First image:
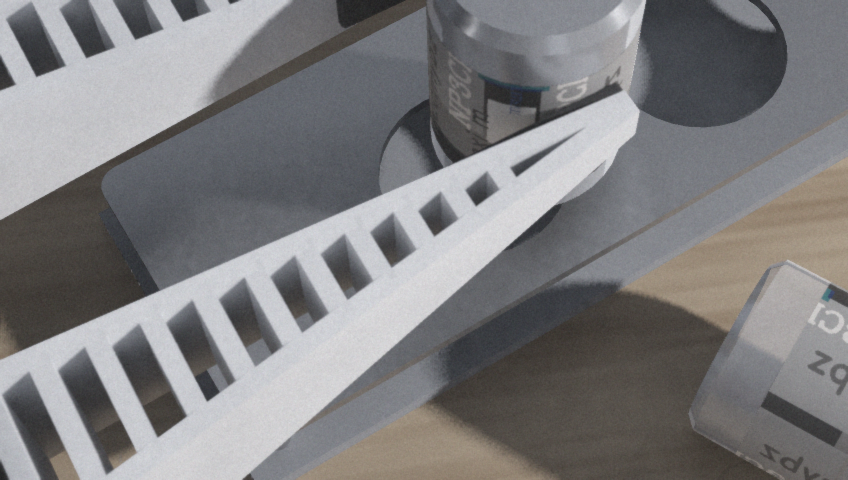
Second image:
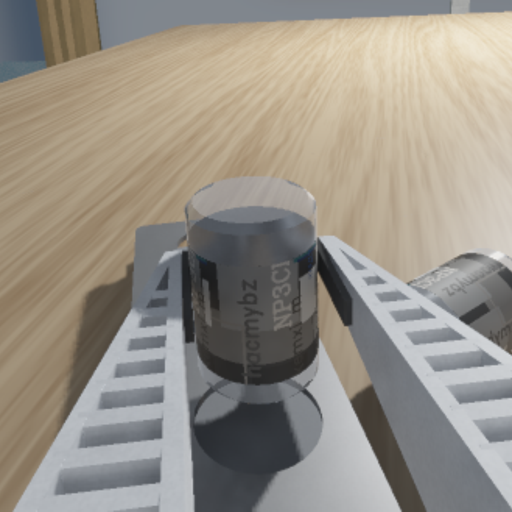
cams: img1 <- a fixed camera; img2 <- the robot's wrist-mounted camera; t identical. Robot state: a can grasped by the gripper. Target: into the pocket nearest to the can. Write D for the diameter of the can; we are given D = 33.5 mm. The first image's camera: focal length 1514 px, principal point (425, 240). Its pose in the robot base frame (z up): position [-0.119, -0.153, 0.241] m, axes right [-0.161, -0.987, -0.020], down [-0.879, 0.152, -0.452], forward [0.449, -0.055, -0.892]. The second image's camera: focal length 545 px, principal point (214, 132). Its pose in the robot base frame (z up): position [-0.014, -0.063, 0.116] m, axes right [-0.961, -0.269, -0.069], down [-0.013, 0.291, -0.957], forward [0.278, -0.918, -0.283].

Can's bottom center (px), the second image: (258, 363)
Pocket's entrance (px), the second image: (257, 417)
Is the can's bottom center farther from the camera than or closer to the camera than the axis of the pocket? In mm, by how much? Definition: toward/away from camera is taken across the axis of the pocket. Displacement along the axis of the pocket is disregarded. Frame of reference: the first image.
Farther, 3.1 mm
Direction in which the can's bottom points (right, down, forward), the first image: [0.02, 0.45, 0.89]
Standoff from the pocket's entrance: 9.4 mm
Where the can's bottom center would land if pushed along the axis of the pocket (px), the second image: (260, 391)
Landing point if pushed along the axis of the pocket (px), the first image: (523, 157)
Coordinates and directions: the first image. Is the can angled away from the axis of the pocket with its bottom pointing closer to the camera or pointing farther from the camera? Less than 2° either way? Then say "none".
none
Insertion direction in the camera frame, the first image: [0.02, 0.45, 0.89]
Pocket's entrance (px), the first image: (473, 169)
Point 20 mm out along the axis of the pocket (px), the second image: (253, 354)
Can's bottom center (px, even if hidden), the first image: (525, 130)
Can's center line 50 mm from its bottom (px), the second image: (249, 199)
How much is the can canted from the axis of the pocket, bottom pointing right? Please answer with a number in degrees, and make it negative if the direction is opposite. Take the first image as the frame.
0
